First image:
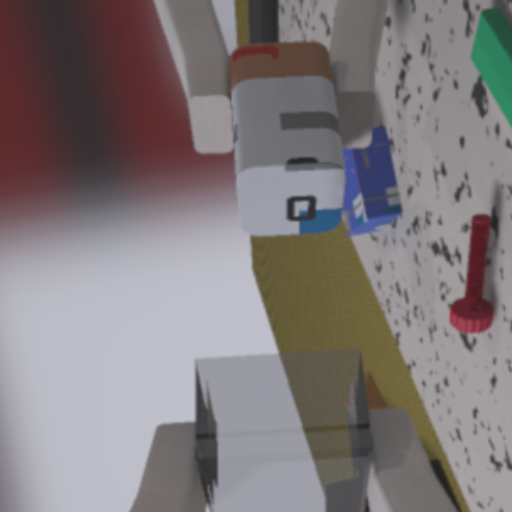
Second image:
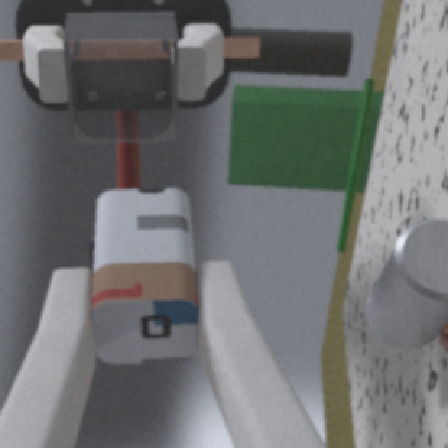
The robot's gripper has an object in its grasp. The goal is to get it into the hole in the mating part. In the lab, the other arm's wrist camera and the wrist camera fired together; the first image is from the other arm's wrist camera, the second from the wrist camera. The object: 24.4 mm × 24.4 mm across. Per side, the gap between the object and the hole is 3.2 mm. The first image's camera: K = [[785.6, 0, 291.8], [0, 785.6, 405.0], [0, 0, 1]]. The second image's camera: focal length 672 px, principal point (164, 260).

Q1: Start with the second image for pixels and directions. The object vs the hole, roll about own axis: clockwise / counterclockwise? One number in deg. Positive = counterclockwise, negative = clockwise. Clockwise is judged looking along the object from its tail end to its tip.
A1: +1
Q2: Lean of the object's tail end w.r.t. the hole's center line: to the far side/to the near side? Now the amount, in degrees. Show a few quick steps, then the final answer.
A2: Tip at (144, 222)
30 mm back along its center line: (145, 308)
If it were straight, that would be at (147, 299)
The difference has a component of 9.6 px to the far side
At about 2.95 px/mm, that's 9.6 / 2.95 = 3.3 mm
Its tail end leans asin(3.3 / 30) = 6° that way, so its tip points to the near side
Final answer: 6 degrees to the far side
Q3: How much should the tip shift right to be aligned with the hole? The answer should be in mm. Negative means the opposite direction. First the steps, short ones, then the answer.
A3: Tip at (144, 222), hole at (122, 95)
Gap along the axis ≈ 42.6 mm
Pushed straight in, it lands at (140, 141)
Its miss has a component of 16.5 px right
Scale that way ≈ 3.19 px/mm
Offset = 16.5 / 3.19 = 5.2 mm
Final answer: -5.2
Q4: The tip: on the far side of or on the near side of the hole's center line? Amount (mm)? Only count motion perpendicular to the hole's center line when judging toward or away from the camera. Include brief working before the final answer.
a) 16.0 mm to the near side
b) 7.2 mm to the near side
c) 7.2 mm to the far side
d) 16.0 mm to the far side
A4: The second image: tip at (144, 222), hole at (122, 95)
The first image: tip at (291, 202), hole at (280, 397)
Let g be the gap along the axis, d the offset away from the second image's camera, and s the offset to the right in the second image
s ≈ 5.2 mm
In the second image it looks 33.8 mm out along the axis: 0.46 g + 0.89 d - 0.02 s = 33.8
In the first image it looks 44.8 mm out along the axis: 0.85 g + 0.53 d = 44.8
Solving: g = 42.7 mm, d = 16.0 mm
Final answer: d
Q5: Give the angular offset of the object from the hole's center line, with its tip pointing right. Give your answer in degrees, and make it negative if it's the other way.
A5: +1
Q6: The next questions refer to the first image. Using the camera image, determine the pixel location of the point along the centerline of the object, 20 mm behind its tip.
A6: (284, 136)
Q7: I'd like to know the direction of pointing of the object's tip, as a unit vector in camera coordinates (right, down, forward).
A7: [0.08, 0.90, -0.42]
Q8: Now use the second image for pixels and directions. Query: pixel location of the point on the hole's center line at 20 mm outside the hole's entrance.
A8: (123, 128)
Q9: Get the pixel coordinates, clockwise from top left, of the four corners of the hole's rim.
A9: (67, 47), (173, 45), (172, 138), (76, 139)
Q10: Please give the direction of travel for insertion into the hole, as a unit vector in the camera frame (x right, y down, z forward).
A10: [-0.05, -0.66, 0.75]
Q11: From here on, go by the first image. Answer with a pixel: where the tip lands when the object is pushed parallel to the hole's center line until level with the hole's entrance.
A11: (303, 352)
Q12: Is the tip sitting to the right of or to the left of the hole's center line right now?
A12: Right
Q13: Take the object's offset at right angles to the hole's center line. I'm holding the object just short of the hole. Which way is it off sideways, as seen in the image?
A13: Right.
